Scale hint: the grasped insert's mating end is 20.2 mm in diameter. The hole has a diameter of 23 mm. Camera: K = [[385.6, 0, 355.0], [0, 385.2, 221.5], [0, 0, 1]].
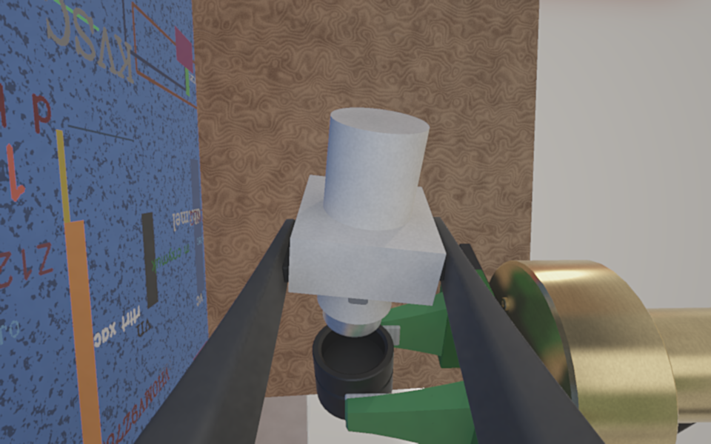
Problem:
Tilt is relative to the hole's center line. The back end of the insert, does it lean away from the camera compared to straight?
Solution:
Yes

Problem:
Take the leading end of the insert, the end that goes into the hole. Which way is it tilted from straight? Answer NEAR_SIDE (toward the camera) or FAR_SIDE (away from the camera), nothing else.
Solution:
NEAR_SIDE

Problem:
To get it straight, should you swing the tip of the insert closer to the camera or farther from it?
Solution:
farther

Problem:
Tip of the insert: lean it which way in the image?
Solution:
Right

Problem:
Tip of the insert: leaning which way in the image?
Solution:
Left

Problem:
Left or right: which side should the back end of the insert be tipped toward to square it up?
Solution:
Left

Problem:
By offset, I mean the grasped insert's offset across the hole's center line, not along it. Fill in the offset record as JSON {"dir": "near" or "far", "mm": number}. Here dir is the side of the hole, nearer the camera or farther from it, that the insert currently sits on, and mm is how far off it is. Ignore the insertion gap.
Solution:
{"dir": "far", "mm": 0.9}

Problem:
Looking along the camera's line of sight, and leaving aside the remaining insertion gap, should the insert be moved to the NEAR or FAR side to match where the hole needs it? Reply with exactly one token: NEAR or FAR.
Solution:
NEAR

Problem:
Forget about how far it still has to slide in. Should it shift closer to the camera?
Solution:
Yes
